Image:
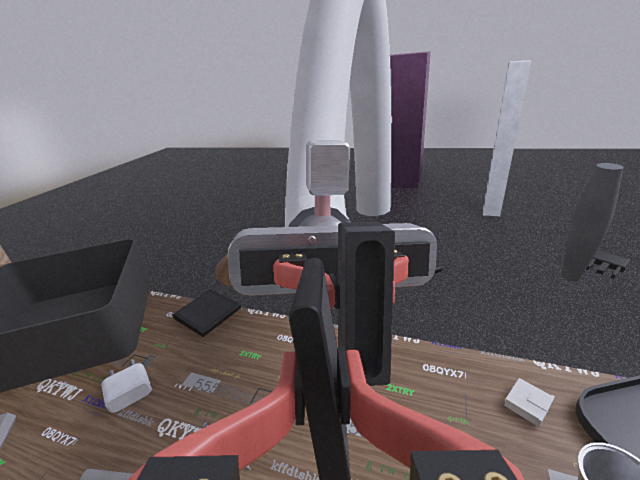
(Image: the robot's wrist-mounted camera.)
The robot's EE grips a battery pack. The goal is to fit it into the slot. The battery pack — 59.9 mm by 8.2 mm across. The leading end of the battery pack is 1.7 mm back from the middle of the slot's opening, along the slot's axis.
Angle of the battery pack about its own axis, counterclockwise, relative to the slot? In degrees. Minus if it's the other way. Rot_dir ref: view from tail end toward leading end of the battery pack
9
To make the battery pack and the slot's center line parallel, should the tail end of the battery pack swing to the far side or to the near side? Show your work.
Leading end at (324, 324)
50 mm back along its center line: (322, 398)
If it were straight, that would be at (339, 403)
The difference has a component of 9.7 px to the near side
At about 3.12 px/mm, that's 9.7 / 3.12 = 3.1 mm
Its tail end leans asin(3.1 / 50) = 4° that way, so its leading end points to the far side
So: Far side
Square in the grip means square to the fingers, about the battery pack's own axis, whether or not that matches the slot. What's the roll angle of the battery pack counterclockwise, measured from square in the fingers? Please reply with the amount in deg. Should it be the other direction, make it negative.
9
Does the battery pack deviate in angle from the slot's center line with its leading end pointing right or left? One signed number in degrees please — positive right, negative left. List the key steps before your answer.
Leading end at (324, 324)
50 mm back along its center line: (322, 398)
If it were straight, that would be at (339, 403)
The difference has a component of 14.6 px left
At about 3.54 px/mm, that's 14.6 / 3.54 = 4.1 mm
Its tail end leans asin(4.1 / 50) = 5° that way, so its leading end points right
So: 5
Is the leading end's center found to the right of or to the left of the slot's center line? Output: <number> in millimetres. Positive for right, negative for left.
-20.4
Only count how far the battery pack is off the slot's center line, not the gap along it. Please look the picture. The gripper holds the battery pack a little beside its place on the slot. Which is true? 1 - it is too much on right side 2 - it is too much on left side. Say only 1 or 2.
2
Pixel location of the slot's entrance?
(369, 312)
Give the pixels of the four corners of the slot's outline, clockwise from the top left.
(355, 241), (385, 240), (382, 377), (354, 379)
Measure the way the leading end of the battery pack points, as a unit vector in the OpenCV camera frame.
[0.02, -0.16, 0.99]
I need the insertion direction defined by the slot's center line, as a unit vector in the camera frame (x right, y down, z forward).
[-0.08, -0.19, 0.98]
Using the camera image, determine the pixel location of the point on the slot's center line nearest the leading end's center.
(370, 314)
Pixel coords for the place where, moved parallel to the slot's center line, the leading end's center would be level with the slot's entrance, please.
(323, 323)
